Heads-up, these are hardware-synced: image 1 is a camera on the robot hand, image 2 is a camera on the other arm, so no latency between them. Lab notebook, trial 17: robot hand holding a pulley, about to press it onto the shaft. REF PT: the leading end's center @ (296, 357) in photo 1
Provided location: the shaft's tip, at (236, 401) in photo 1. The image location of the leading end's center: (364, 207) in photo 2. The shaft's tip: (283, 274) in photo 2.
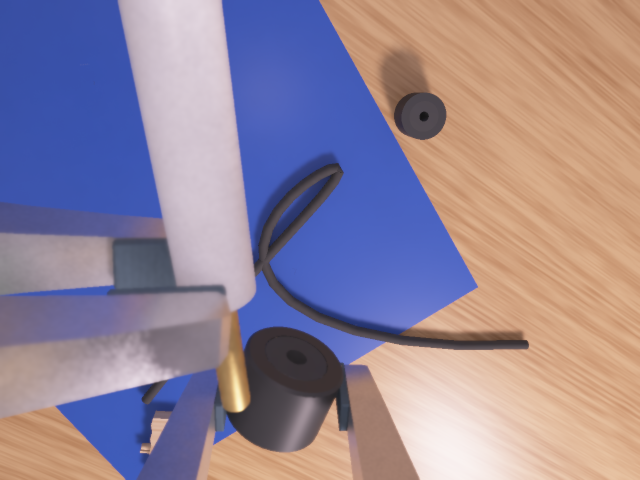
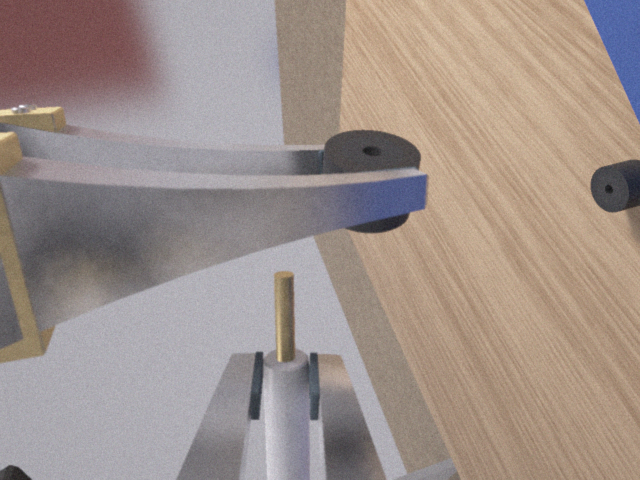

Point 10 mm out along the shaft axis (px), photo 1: (241, 435)
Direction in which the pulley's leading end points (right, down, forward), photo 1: [0.36, -0.87, -0.34]
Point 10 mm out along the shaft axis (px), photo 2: (283, 240)
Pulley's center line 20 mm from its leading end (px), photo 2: (372, 151)
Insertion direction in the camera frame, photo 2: [0.00, 0.97, 0.24]
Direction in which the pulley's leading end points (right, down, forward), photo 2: [-0.06, 0.79, 0.60]
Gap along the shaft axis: 15 mm
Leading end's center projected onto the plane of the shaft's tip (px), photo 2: (364, 253)
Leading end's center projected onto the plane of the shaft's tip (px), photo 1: (292, 312)
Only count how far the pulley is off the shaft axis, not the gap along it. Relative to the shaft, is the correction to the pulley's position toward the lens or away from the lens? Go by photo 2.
Toward the lens
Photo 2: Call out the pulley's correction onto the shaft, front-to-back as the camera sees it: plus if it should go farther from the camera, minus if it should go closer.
-20 mm
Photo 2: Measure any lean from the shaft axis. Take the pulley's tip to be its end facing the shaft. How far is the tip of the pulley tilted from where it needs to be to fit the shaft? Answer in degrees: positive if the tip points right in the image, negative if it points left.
-4°
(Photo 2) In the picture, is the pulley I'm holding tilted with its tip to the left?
Yes
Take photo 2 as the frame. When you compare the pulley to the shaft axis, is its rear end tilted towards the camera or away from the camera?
Towards
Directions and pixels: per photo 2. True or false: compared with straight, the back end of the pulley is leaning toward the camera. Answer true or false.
true
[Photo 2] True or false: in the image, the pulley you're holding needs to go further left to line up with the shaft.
True
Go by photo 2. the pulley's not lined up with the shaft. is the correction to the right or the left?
to the left
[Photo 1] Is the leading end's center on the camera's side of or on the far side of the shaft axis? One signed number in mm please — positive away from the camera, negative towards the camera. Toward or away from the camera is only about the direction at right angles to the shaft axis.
+28
